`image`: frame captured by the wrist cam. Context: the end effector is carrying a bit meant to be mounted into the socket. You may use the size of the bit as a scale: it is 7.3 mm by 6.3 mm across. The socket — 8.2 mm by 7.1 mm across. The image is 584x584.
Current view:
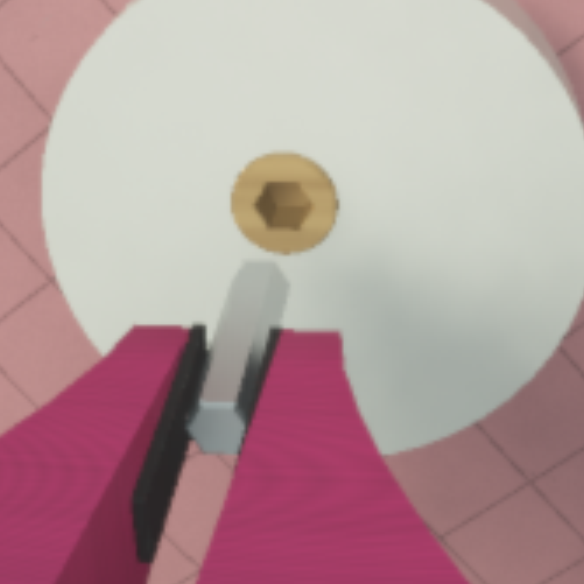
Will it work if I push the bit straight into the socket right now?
Yes. It's lined up and straight, so push it straight in.

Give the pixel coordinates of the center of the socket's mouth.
(283,206)

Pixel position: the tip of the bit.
(261,282)

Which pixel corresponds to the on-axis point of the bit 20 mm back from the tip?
(238,362)

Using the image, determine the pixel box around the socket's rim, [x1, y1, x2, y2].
[255, 182, 311, 230]

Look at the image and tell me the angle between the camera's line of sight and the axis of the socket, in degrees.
24.1

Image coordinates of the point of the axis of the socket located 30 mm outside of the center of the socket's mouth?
(254,306)

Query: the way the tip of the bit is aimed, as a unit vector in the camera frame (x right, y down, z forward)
[0.02, -0.29, 0.96]

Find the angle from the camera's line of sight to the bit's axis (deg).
27.2

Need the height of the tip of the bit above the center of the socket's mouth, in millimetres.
23.6

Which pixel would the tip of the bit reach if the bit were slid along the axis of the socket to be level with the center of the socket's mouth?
(282,206)
